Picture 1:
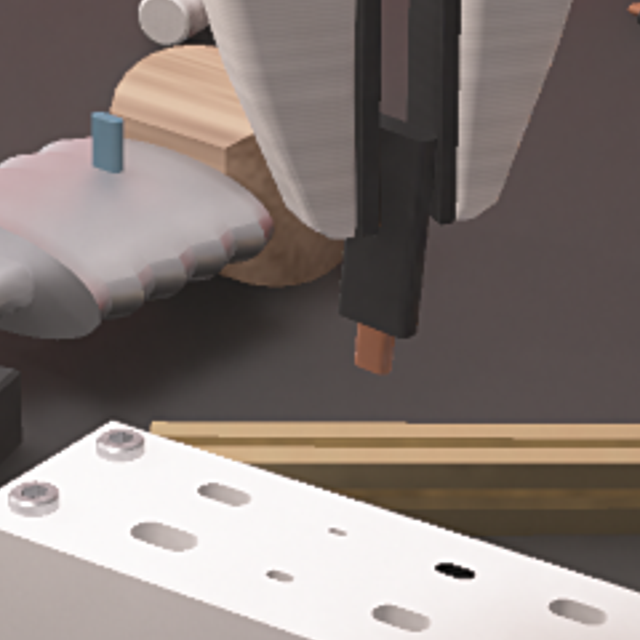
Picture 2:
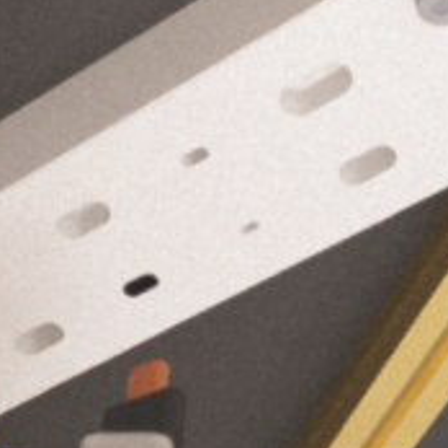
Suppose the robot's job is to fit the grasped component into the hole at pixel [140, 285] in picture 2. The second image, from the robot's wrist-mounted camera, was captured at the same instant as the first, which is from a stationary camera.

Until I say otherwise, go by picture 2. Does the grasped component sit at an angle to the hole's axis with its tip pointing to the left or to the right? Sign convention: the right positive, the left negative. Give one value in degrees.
3
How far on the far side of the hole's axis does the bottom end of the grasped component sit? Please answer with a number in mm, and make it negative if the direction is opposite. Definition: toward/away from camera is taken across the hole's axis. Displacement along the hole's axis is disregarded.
-10
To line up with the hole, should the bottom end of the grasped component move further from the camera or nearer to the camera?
further
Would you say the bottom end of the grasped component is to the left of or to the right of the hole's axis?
right
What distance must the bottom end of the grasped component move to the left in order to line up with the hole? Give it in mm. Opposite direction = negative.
1
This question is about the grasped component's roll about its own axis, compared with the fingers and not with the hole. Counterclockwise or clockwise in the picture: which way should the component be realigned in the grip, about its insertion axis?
clockwise
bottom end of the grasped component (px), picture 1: (372, 367)
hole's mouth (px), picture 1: (455, 571)
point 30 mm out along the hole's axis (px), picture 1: (470, 312)
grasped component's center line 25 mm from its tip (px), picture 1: (395, 135)
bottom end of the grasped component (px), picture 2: (149, 370)
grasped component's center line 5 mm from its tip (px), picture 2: (145, 407)
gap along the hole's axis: 25 mm
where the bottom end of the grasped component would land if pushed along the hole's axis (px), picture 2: (156, 215)
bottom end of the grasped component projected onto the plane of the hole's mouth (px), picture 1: (363, 581)
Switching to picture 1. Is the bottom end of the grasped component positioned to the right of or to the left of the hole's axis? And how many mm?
left, 9 mm
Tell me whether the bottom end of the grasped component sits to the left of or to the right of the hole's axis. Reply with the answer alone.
left
